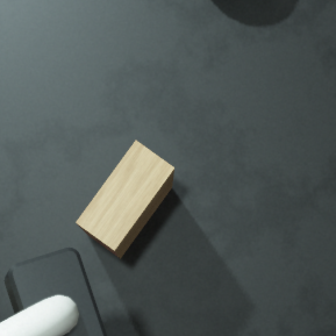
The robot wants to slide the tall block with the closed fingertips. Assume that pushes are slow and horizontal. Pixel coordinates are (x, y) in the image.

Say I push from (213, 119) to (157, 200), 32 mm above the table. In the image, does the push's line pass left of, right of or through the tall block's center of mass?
Right of it

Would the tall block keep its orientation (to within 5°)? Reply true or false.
false
